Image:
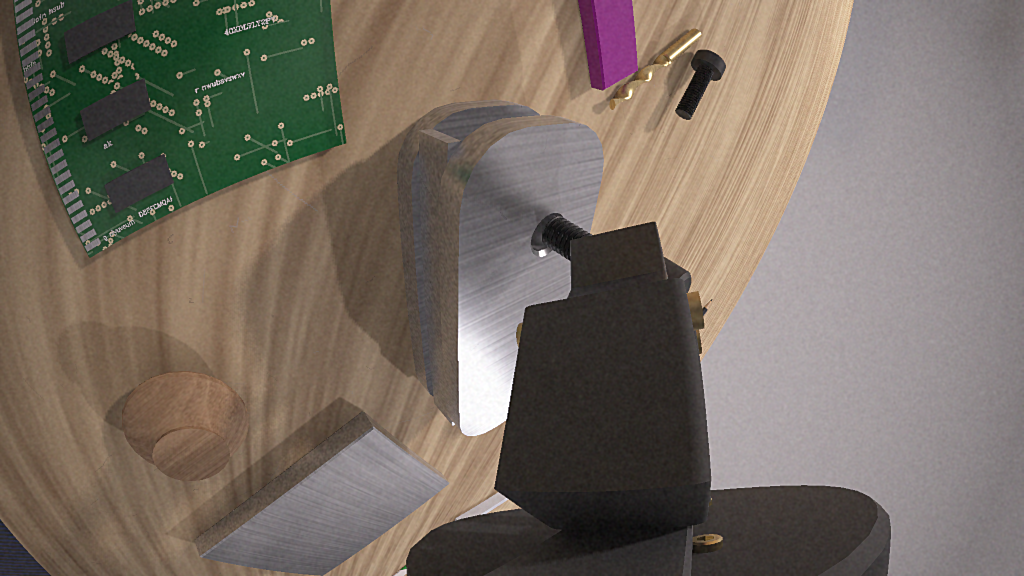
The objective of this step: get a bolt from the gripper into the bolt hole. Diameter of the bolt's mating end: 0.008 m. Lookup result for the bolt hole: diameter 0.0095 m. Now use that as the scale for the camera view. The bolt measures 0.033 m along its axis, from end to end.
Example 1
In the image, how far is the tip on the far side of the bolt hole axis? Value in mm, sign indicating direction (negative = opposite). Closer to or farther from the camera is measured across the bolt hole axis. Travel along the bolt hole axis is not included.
0.2
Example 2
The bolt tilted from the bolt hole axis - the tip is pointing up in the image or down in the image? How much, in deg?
0°
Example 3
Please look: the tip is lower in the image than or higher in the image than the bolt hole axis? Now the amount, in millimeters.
higher, 1.5 mm
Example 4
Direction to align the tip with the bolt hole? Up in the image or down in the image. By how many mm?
down, 1.5 mm
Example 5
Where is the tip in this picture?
[552, 230]
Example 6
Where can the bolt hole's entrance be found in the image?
[548, 235]
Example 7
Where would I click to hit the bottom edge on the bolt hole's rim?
[538, 252]
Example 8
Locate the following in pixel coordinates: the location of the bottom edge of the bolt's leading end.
[544, 244]
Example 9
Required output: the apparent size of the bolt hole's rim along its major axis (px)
40 px
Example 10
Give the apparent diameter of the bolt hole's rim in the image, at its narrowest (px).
23 px
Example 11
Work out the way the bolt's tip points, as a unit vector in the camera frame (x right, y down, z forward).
[-0.66, -0.52, 0.54]
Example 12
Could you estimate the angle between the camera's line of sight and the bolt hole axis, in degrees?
56°
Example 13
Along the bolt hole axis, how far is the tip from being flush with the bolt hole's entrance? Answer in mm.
0.3 mm
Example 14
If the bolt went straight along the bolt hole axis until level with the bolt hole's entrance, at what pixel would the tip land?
[551, 229]
